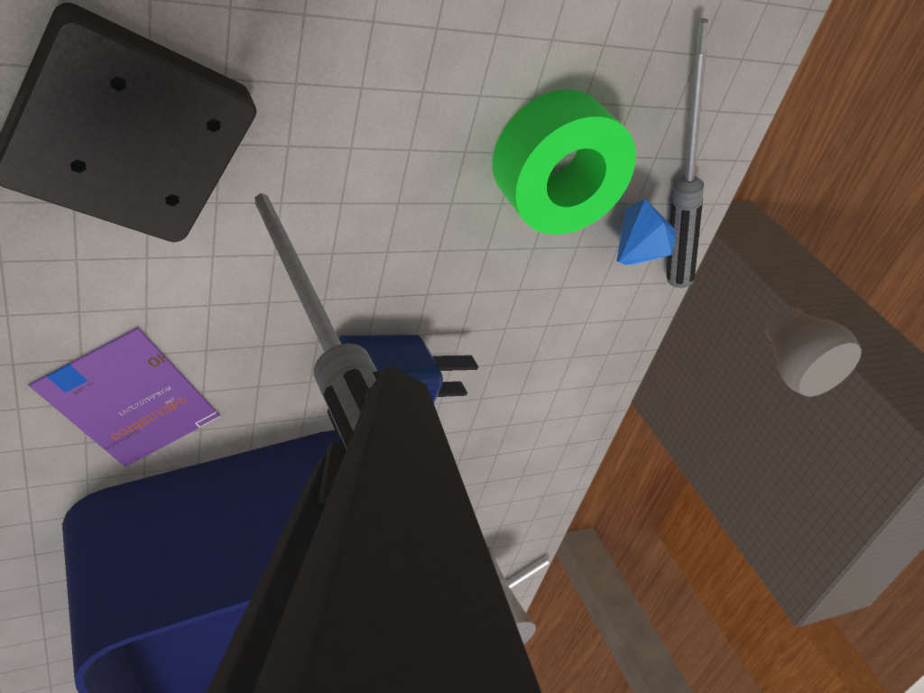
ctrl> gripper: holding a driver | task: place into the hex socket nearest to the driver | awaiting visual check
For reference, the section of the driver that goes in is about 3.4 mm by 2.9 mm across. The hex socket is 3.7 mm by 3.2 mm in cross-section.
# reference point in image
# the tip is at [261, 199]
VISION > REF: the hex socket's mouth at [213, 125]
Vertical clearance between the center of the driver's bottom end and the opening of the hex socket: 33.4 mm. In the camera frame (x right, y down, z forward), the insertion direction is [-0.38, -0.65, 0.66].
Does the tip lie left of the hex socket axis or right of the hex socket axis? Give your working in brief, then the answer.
Tip at [261, 199], hex socket at [213, 125]
Gap along the axis ≈ 33.4 mm
Pushed straight in, it lands at [232, 128]
Its miss has a component of 16.2 px right
Scale that way ≈ 4.04 px/mm
Offset = 16.2 / 4.04 = 4.0 mm
Answer: Right

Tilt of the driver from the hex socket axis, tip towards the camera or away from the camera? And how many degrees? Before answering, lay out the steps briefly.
If it were straight, the driver would be seen about 34° from end-on
It's seen about 32° from end-on
Its tail end leans 34 - 32 = 2° towards the camera, so its tip points away from the camera
Answer: Away, 2°

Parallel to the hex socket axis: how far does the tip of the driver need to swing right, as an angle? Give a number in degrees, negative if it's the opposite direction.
2

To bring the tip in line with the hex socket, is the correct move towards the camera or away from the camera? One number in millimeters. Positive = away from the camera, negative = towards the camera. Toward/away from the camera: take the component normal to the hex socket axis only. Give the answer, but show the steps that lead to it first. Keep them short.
Tip at [261, 199], hex socket at [213, 125]
Gap along the axis ≈ 33.4 mm
Pushed straight in, it lands at [232, 128]
Its miss has a component of 8.8 px away from the camera
Scale that way ≈ 3.68 px/mm
Offset = 8.8 / 3.68 = 2.4 mm
Answer: -2.4

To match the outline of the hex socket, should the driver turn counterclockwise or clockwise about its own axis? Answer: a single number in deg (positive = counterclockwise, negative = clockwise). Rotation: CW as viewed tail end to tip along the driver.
-2

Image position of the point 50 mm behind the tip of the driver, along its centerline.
[325, 331]

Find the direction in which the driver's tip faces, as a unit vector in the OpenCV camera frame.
[-0.40, -0.61, 0.68]

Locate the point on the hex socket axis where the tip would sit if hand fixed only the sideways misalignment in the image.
[240, 196]

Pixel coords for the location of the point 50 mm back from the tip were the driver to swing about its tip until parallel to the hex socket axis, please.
[319, 341]
